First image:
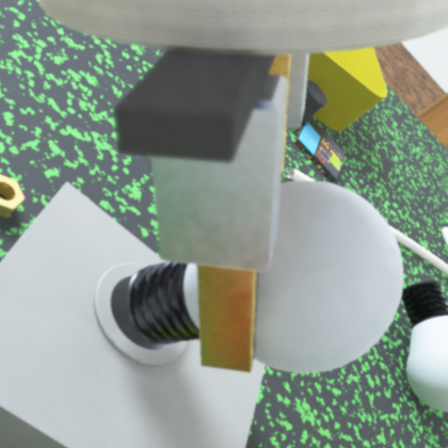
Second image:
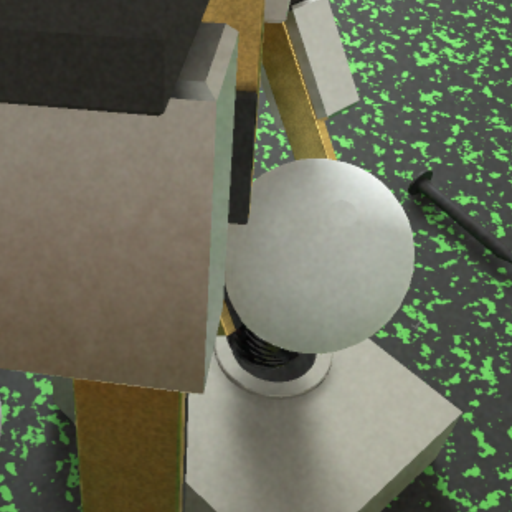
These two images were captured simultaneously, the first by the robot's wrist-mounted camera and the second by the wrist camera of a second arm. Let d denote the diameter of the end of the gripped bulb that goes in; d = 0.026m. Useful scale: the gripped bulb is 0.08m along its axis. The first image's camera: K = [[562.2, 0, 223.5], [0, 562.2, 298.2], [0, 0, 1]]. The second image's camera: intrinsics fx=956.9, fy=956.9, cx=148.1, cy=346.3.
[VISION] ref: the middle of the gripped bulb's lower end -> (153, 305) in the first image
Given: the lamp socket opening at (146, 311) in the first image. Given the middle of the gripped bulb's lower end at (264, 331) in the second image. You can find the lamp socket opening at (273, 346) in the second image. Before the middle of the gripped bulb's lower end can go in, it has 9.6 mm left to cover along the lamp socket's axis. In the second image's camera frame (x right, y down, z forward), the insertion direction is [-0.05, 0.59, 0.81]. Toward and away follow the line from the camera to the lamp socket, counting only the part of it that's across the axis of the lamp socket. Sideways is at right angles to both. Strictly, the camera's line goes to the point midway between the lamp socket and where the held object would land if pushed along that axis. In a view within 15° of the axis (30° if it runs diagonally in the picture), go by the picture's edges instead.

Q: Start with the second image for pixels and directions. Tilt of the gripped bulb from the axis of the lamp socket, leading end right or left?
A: Left

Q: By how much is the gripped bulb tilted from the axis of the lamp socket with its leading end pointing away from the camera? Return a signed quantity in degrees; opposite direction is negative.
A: 16

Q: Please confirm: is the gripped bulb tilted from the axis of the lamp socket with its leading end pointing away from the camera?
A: Yes

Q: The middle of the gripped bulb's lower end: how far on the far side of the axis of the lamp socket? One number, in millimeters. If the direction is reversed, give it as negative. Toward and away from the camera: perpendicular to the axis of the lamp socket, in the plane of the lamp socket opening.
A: -2.7
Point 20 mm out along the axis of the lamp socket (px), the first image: (181, 286)
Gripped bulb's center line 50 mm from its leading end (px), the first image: (283, 281)
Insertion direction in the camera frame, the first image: [-0.65, 0.42, 0.64]
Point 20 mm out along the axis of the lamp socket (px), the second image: (284, 307)
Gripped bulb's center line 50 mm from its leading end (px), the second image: (307, 266)
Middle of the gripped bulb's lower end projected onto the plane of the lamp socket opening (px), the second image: (259, 349)
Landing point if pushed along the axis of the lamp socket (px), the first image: (136, 317)
